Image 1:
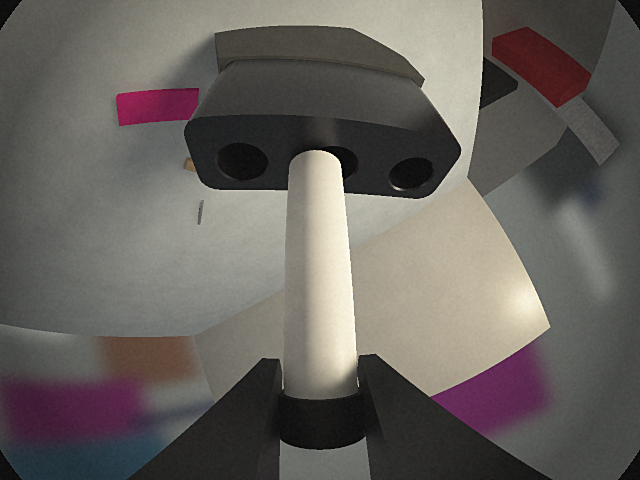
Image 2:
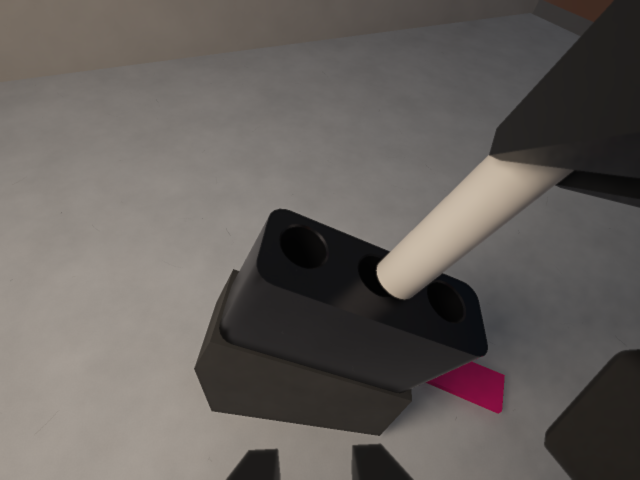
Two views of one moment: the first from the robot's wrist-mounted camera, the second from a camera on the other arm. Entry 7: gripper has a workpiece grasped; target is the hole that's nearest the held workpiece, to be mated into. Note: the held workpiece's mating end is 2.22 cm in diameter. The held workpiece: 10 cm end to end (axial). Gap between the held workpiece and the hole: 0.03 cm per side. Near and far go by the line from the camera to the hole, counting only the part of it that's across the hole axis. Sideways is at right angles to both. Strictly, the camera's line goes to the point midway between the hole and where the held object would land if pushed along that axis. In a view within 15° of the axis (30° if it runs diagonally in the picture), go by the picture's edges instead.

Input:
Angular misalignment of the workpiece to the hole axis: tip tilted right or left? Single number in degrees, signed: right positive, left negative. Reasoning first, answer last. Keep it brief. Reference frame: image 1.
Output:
Tip at [315, 167]
50 mm back along its center line: [317, 281]
If it were straight, that would be at [320, 280]
The difference has a component of 2.6 px left
At about 3.08 px/mm, that's 2.6 / 3.08 = 0.8 mm
Its tail end leans asin(0.8 / 50) = 1° that way, so its tip points right
=> 1
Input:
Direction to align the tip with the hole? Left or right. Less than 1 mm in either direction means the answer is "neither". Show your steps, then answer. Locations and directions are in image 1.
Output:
Tip at [315, 167], hole at [331, 166]
Gap along the axis ≈ 1.8 mm
Pushed straight in, it lands at [315, 164]
Its miss has a component of 16.5 px left
Scale that way ≈ 2.28 px/mm
Offset = 16.5 / 2.28 = 7.2 mm
=> right
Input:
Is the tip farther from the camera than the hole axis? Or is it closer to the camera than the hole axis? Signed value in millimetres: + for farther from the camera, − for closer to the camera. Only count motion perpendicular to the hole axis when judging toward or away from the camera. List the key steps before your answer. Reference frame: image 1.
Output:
Image 1: tip at [315, 167], hole at [331, 166]
Image 2: tip at [395, 279], hole at [379, 275]
Let g be the gap along the axis, d the offset away from image 1's camera, and s the offset to the right in image 1
s ≈ -7.2 mm
In image 1 it looks -0.6 mm out along the axis: 0.7 g + 0.71 d + 0.03 s = -0.6
In image 2 it looks 6.6 mm across the axis (down is positive): -0.73 d - 0.68 s = 6.6
Solving: g = 1.8 mm, d = -2.3 mm
=> -2.3
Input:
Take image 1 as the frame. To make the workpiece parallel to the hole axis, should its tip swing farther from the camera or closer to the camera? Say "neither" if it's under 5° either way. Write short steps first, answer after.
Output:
If it were straight, the workpiece would be seen about 44° from end-on
It's seen about 46° from end-on
Its tail end leans 46 - 44 = 2° farther from the camera, so its tip points closer to the camera
=> neither
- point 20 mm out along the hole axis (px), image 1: [335, 202]
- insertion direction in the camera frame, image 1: [-0.04, -0.88, 0.47]
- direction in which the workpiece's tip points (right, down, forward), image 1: [-0.03, -0.90, 0.44]
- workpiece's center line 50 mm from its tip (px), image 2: [470, 213]
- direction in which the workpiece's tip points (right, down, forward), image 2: [-0.44, 0.57, 0.69]
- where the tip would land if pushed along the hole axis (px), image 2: [393, 281]
